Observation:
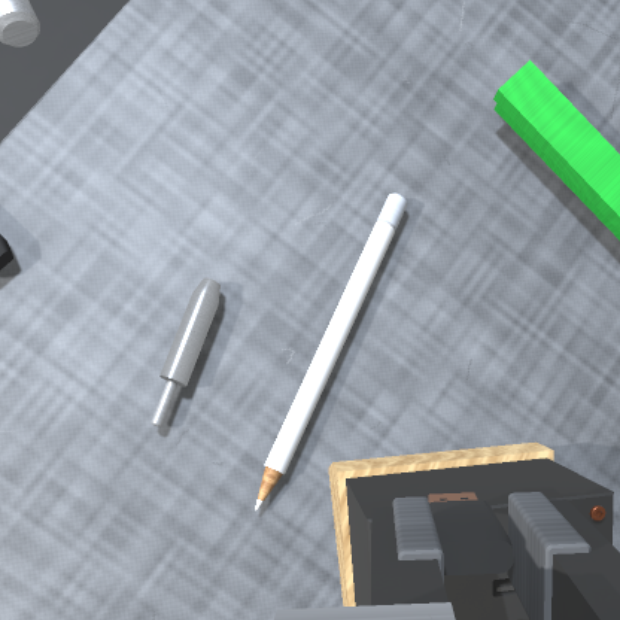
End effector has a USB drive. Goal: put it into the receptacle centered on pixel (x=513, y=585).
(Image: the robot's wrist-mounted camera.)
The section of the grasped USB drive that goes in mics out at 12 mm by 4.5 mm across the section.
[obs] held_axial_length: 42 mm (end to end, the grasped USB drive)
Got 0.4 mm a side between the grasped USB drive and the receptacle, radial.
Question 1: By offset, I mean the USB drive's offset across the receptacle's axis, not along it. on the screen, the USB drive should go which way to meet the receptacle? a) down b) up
a

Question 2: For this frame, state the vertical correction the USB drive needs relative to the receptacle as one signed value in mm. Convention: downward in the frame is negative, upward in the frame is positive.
-29.0 mm

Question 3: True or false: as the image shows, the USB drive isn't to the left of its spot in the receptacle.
False

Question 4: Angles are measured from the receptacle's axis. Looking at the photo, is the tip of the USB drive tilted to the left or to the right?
To the right.
